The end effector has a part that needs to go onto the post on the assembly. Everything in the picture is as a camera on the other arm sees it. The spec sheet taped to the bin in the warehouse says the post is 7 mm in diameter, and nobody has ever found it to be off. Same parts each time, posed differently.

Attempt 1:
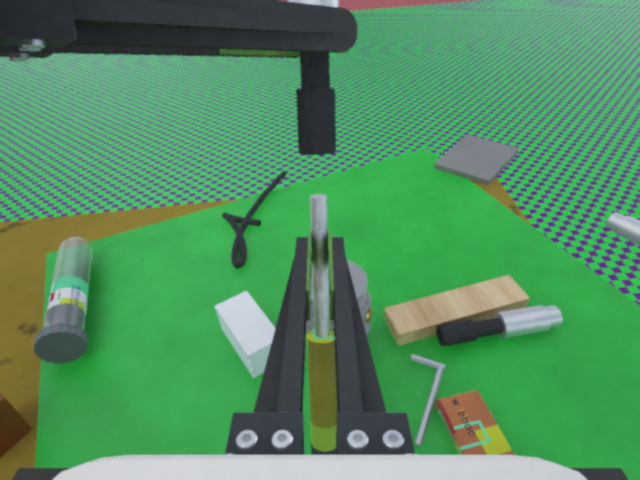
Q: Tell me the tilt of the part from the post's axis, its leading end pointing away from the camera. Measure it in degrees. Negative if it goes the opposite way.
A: 0
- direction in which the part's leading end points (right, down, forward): [0.03, 0.95, 0.30]

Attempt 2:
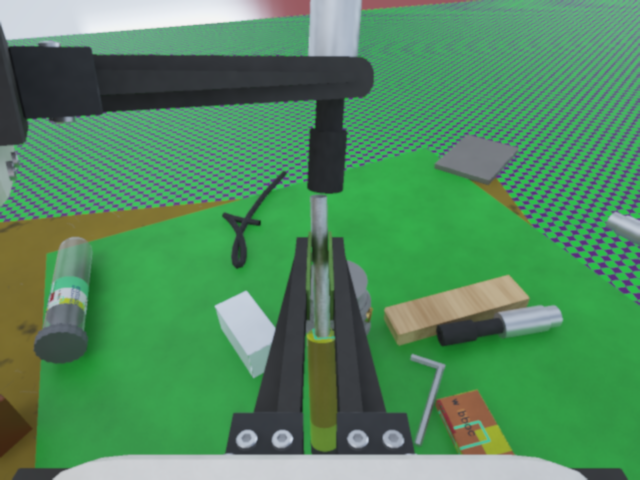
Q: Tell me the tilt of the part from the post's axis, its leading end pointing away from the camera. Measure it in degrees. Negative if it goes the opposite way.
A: 2
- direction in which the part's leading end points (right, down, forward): [-0.05, 0.94, 0.34]

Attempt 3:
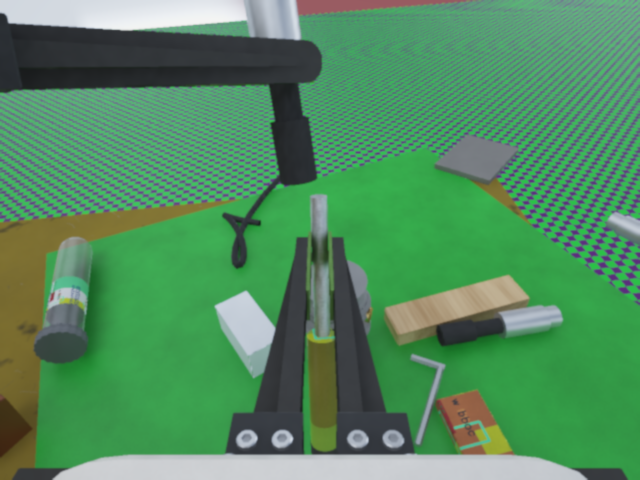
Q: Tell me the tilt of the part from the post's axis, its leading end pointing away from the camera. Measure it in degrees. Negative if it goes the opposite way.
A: 2
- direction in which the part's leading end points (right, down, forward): [0.14, 0.93, 0.33]

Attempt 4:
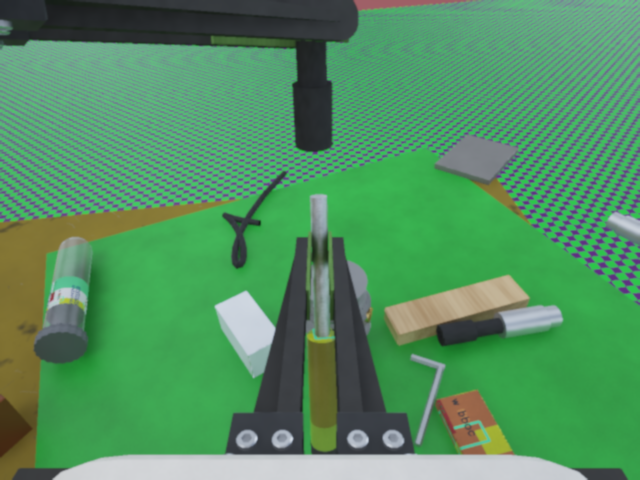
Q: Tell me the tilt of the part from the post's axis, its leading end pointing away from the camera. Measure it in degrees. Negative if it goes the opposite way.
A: 14
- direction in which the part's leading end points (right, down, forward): [0.02, 0.85, 0.53]
